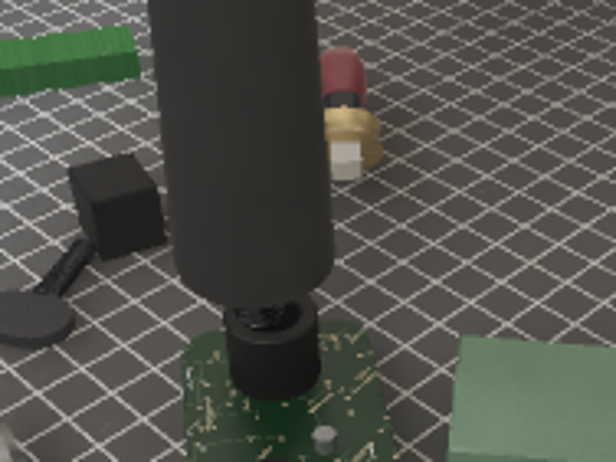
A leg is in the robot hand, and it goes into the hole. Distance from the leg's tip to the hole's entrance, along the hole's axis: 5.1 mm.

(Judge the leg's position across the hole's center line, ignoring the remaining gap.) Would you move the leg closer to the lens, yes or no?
No

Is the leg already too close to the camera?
Yes
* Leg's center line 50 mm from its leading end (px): x=238, y=73
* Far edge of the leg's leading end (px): x=258, y=292
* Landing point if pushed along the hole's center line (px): x=262, y=331
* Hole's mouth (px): x=270, y=311
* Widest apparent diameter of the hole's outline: 58 px
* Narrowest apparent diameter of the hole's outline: 36 px
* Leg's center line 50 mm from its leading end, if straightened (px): x=236, y=56

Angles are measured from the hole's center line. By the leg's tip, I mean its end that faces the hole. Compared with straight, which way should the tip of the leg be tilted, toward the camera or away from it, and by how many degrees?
Toward the camera, 6°
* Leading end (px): x=260, y=310
